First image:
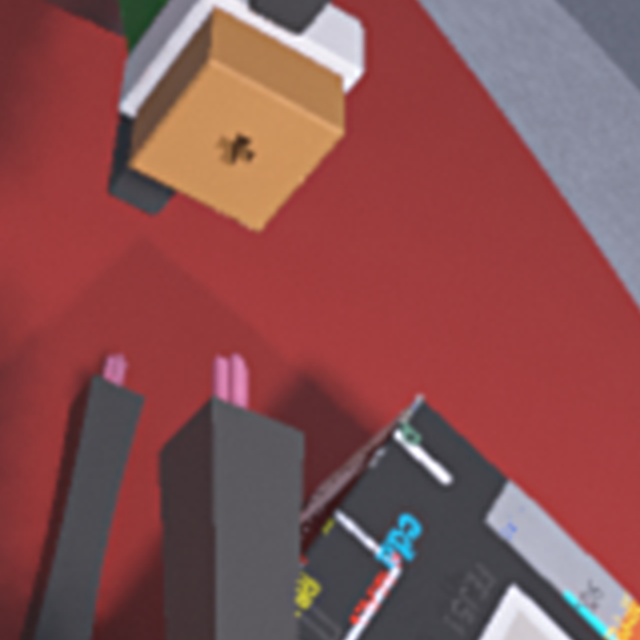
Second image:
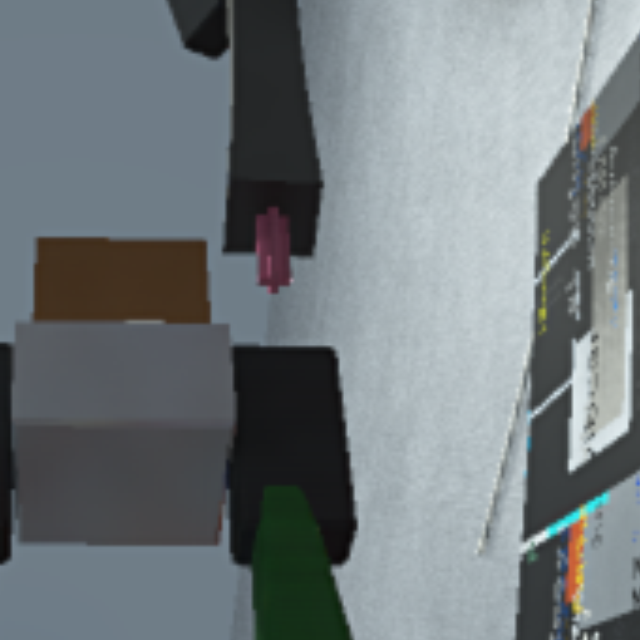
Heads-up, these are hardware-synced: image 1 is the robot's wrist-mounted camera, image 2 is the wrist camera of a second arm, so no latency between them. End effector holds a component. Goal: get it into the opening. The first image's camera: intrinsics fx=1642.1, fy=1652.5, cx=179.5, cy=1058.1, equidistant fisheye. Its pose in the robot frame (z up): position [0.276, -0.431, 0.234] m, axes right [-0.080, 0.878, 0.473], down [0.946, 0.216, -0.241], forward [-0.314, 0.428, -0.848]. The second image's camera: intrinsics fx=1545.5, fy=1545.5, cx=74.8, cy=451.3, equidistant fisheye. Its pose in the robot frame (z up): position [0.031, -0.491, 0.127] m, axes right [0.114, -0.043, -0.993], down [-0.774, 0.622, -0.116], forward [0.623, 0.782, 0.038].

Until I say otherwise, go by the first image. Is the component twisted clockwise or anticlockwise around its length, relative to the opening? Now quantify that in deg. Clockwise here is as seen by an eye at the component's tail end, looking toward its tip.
clockwise, 1 degree

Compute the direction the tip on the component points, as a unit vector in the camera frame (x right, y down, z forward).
[0.01, -0.95, 0.33]

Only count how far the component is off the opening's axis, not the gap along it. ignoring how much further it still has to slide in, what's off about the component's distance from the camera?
it's too far

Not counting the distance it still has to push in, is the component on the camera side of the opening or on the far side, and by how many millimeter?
On the far side, 20.6 mm.

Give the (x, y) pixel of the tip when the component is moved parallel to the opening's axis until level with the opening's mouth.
(233, 297)

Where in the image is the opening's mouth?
(235, 149)

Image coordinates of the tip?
(229, 365)

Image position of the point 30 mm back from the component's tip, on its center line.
(231, 588)

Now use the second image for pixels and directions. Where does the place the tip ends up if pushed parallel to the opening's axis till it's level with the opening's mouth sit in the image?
(282, 364)

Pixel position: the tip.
(274, 282)

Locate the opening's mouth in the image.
(119, 292)

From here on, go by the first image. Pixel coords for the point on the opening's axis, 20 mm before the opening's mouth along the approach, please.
(228, 263)

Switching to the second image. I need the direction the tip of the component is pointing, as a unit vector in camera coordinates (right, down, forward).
[-0.07, 0.74, -0.67]

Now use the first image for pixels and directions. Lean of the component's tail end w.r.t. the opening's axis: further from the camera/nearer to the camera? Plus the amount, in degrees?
further, 5 degrees

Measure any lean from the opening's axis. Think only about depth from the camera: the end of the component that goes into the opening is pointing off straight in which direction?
Toward the camera

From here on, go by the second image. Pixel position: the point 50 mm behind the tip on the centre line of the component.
(263, 38)

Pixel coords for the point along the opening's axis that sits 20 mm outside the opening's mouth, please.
(117, 157)
